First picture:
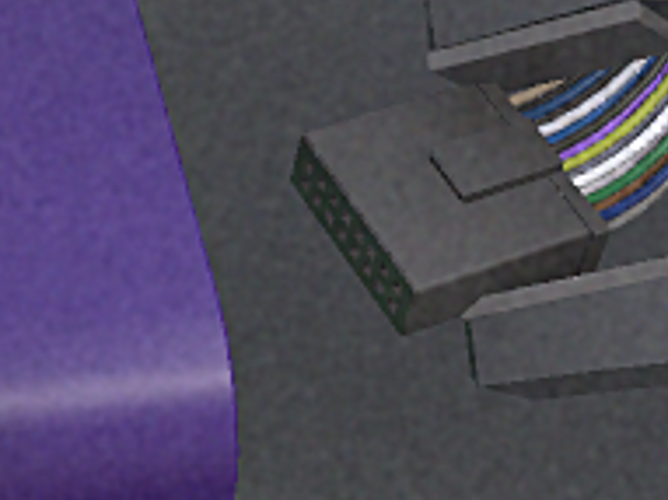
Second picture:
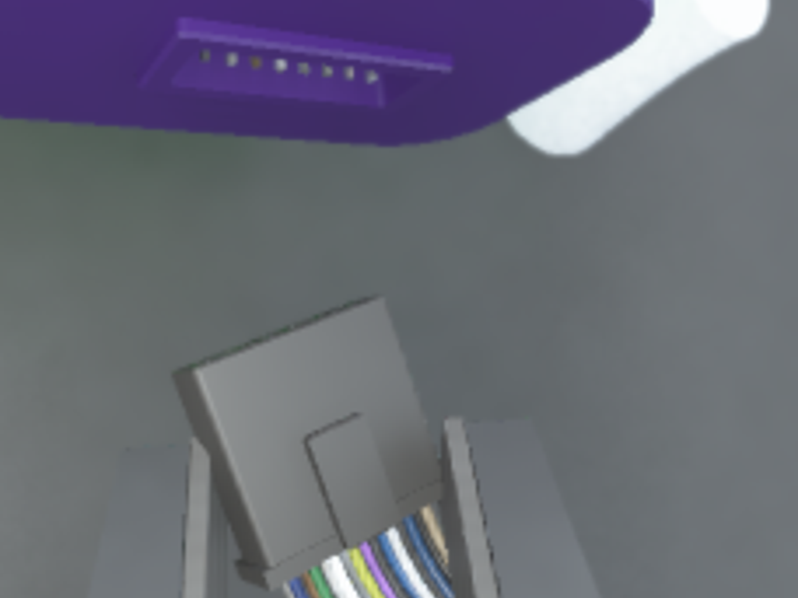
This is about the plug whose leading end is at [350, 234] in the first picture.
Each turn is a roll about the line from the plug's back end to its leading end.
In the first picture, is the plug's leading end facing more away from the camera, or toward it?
toward

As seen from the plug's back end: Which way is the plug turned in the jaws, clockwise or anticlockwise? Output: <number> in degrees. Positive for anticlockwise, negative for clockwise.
-28
